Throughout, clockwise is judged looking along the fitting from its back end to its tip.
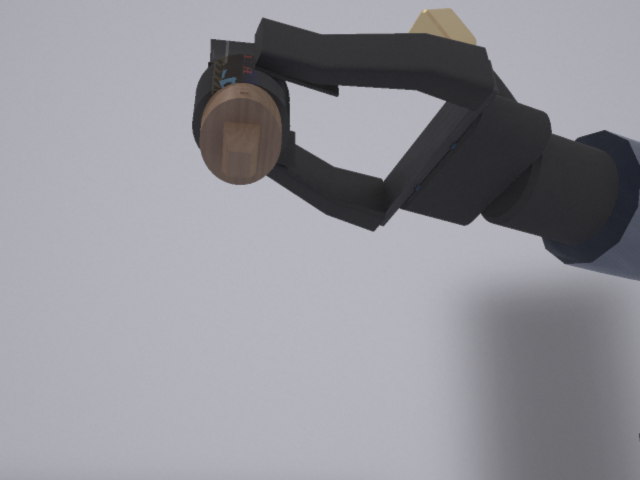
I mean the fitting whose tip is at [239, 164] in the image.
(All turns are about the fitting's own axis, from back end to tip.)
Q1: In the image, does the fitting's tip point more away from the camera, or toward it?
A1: Toward

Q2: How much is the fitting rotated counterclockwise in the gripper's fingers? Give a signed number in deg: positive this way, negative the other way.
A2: -15

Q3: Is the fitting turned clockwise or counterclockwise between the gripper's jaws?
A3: Clockwise
